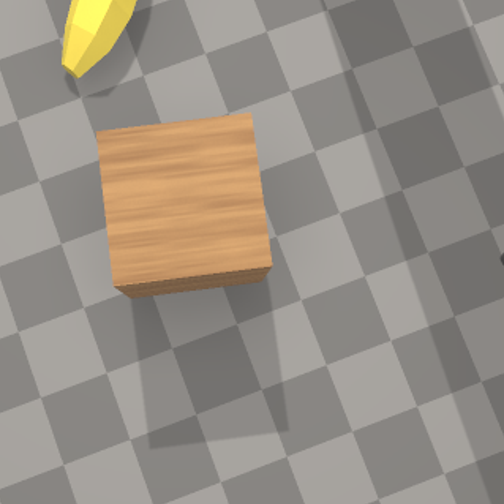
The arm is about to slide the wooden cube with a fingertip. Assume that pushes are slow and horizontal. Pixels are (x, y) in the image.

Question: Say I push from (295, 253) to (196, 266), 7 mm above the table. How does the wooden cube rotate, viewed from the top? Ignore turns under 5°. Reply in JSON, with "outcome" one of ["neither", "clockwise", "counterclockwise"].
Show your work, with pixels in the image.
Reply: In the image, it goes mostly left.
The center of mass is at (185, 213). Projected to the push's height, it's at (187, 223).
The push's line passes below the center of mass.
Pushing left, below the center of mass, turns it clockwise.
Answer: {"outcome": "clockwise"}
